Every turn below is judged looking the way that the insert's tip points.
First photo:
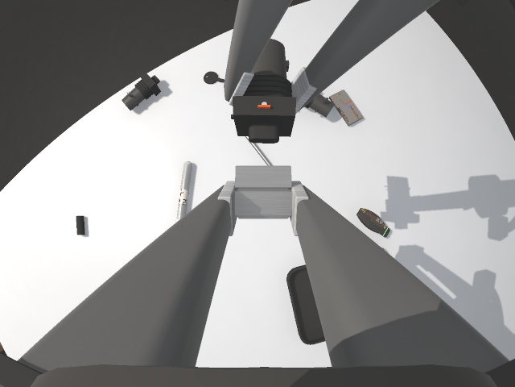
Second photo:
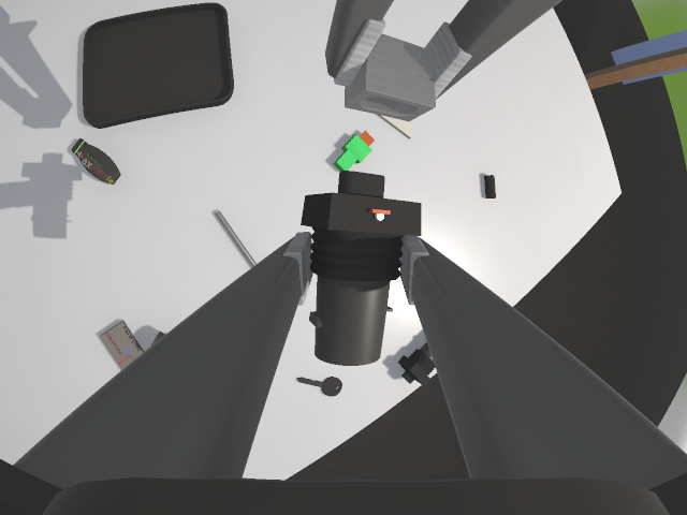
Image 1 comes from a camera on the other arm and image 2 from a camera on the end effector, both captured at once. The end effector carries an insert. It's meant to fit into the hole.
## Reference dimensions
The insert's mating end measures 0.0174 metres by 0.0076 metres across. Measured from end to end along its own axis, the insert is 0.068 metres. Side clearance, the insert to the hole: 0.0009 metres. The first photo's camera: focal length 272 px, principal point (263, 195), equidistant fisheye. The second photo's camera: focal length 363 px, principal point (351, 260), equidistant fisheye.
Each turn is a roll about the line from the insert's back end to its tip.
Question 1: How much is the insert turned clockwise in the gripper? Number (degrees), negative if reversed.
25
